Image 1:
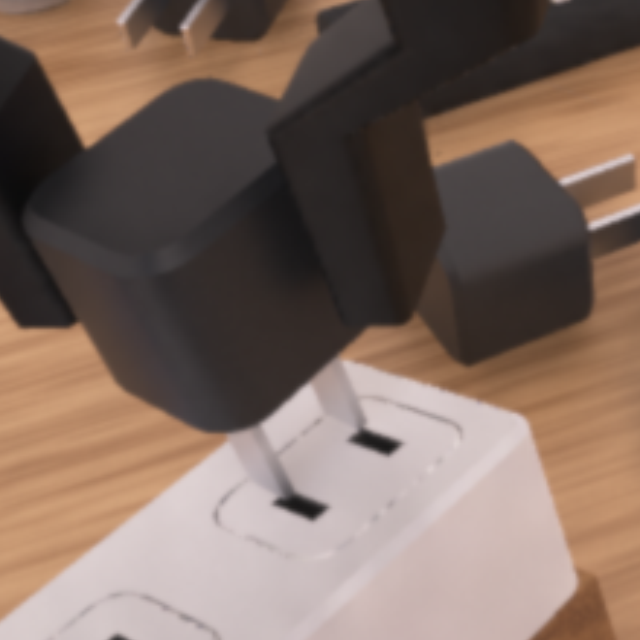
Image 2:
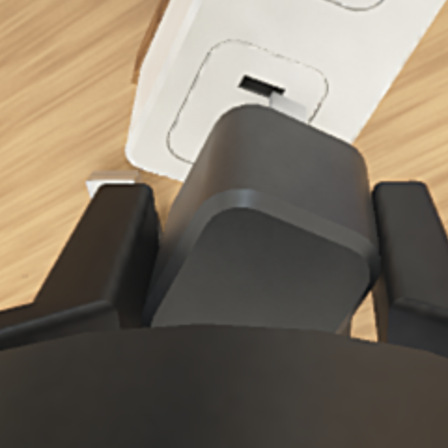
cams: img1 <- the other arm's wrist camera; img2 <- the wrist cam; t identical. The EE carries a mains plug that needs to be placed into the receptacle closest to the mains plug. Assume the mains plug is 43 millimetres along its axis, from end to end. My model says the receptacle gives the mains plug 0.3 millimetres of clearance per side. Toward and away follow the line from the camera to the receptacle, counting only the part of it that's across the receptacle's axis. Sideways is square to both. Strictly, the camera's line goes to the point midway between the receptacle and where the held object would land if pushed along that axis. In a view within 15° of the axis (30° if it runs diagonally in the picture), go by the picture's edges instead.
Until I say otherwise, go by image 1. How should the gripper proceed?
Swing the mains plug's rear end 9 deg away from the camera, pivoting on its tip. Move the mains plug 2 mm right and 4 mm towards the camera. Then guide it straight in.
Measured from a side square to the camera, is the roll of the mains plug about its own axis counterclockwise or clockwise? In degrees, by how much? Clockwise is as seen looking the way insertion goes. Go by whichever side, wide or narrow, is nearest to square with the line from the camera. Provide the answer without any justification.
counterclockwise, 27 deg
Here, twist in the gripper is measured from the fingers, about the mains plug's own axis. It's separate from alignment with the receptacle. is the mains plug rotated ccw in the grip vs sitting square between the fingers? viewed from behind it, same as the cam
no
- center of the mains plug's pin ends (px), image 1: (310, 453)
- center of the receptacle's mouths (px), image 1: (338, 473)
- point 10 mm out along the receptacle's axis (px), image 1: (310, 406)
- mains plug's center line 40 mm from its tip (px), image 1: (183, 186)
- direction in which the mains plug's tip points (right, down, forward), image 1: [0.16, 0.64, 0.75]
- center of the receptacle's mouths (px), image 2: (246, 116)
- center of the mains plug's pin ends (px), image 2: (271, 130)
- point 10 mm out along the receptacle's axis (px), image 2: (247, 153)
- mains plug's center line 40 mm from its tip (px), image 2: (259, 286)
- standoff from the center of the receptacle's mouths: 1 mm
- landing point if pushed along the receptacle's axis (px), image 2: (271, 126)
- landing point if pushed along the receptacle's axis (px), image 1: (314, 461)
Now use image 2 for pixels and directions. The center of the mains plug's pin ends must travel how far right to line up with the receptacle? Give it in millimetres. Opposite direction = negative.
-4
